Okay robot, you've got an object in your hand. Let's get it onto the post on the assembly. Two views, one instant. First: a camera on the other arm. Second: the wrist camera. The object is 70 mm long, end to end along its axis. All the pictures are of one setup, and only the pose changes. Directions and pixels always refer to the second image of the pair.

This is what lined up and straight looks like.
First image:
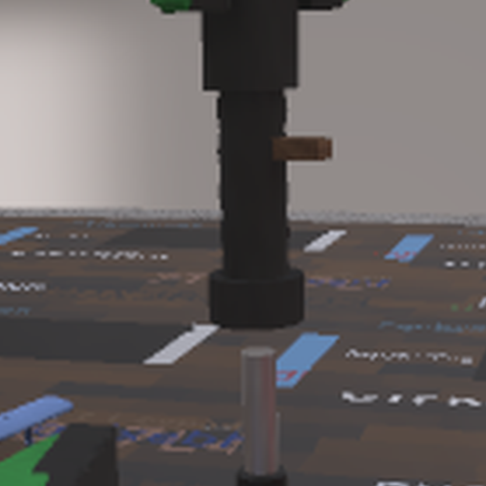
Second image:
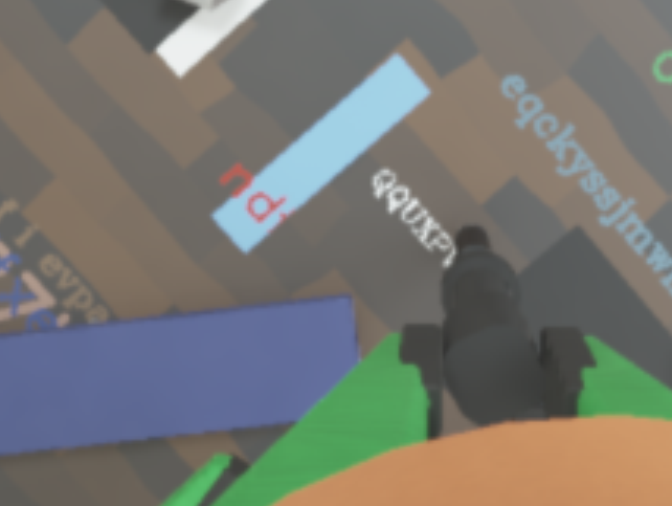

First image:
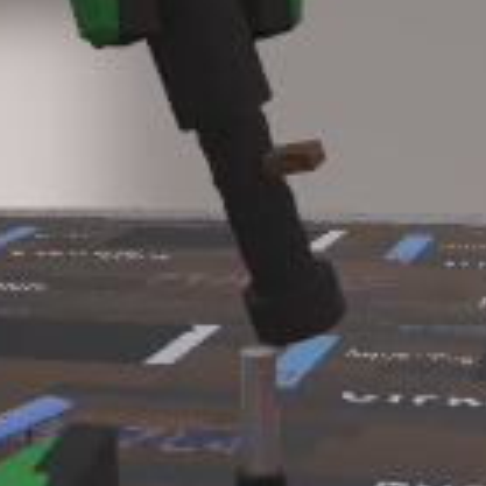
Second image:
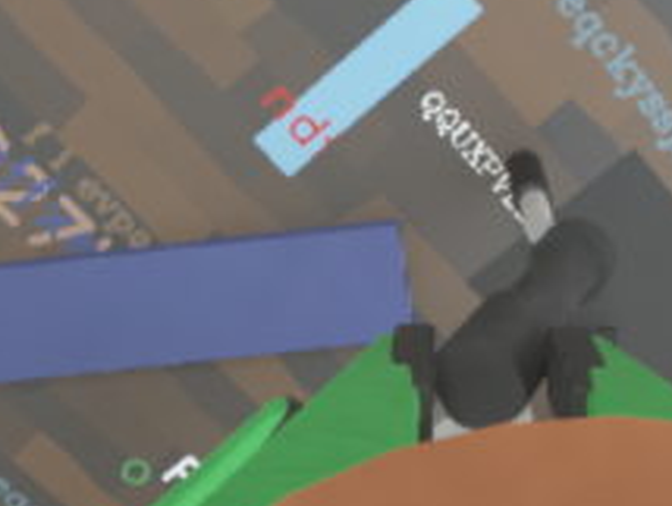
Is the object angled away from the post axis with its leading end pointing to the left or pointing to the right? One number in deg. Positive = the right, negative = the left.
19
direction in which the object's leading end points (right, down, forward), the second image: [0.36, -0.30, 0.88]

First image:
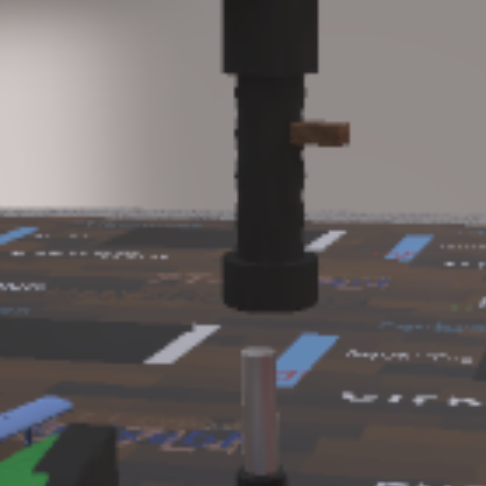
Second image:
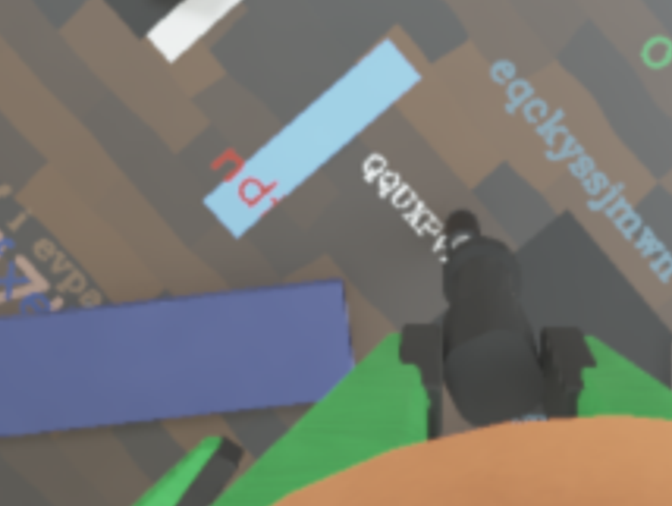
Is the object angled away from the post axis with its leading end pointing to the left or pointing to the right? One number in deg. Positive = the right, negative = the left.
0
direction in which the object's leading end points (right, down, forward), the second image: [0.01, -0.22, 0.98]

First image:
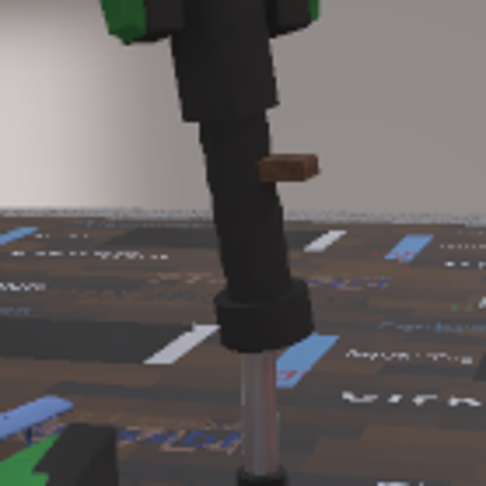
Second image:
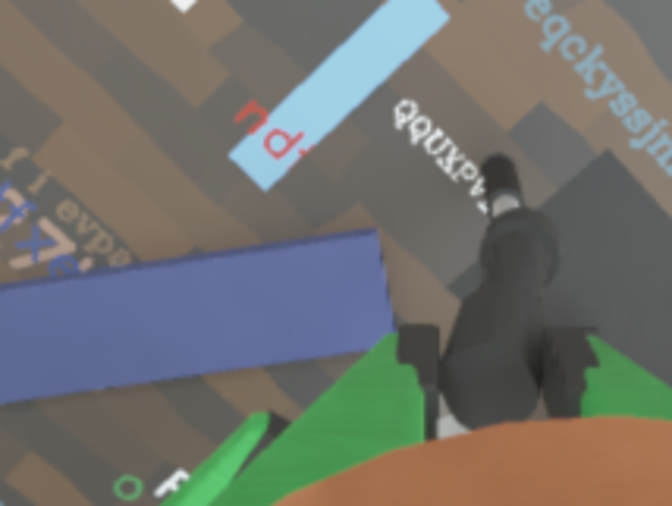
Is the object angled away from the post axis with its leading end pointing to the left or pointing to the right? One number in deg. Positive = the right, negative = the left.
9
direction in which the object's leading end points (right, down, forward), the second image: [0.16, -0.34, 0.93]
